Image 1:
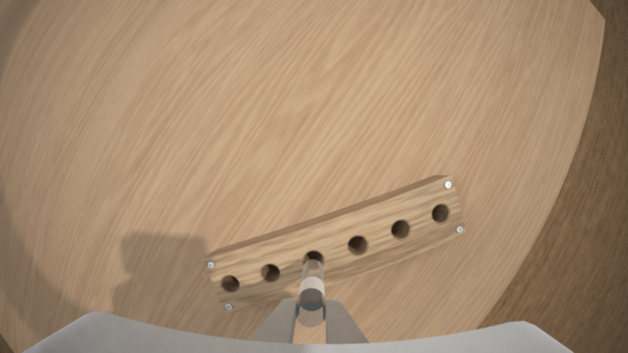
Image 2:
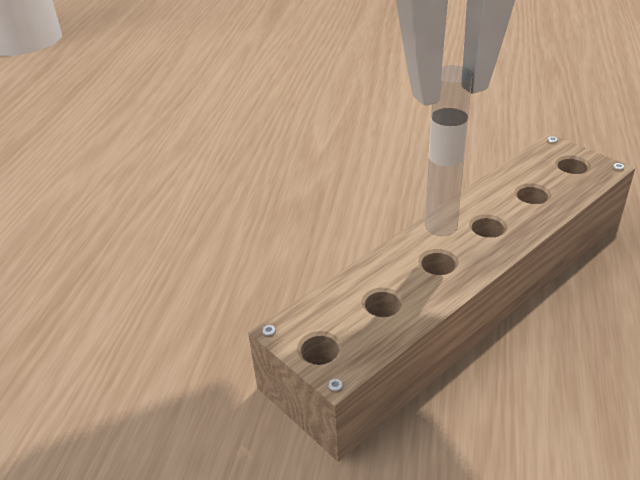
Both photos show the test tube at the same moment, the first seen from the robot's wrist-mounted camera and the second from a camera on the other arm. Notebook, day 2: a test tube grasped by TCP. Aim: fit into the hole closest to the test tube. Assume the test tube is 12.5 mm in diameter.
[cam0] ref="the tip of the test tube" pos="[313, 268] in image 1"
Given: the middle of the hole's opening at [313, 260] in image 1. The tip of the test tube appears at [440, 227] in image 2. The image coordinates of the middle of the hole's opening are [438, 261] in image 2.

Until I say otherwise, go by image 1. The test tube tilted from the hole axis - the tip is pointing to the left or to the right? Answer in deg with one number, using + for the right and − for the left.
0
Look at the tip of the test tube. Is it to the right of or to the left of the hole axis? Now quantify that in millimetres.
0.0 mm
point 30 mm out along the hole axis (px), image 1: [312, 275]
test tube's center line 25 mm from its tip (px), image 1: [312, 282]
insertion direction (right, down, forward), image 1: [0.01, -0.01, 1.00]
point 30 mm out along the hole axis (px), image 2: [443, 201]
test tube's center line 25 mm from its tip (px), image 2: [445, 172]
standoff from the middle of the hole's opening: 17.5 mm
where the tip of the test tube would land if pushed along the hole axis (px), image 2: [438, 261]
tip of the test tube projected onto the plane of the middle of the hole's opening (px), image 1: [313, 260]
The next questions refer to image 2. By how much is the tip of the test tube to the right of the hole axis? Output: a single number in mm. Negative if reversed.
-0.1
